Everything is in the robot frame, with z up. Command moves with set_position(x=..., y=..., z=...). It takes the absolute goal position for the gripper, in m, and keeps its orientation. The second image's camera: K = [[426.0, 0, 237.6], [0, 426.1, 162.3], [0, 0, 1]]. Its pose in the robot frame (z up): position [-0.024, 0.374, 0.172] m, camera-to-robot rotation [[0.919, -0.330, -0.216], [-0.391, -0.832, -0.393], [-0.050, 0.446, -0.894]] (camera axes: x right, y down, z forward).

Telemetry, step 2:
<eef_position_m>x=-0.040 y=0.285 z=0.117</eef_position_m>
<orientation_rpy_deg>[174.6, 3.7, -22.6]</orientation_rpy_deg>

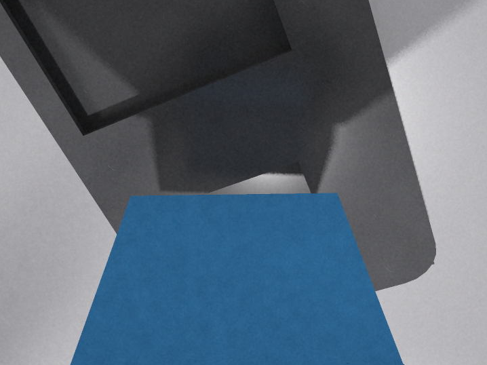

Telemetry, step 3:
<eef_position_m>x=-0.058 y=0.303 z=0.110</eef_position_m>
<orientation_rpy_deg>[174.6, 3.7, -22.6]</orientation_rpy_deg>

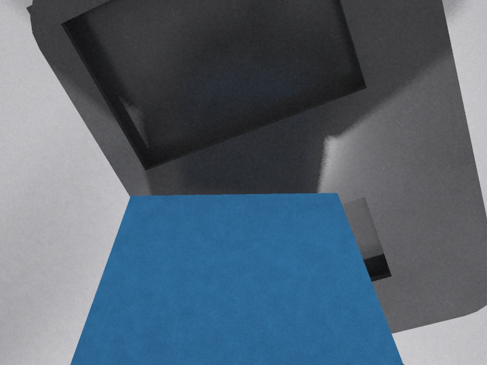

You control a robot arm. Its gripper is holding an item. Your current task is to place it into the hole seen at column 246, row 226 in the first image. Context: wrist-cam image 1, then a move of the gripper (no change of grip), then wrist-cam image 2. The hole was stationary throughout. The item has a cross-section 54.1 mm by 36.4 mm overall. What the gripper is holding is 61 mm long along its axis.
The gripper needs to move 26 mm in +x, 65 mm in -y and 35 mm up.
set_position(x=-0.032, y=0.238, z=0.145)
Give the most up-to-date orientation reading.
[174.6, 3.7, -22.6]
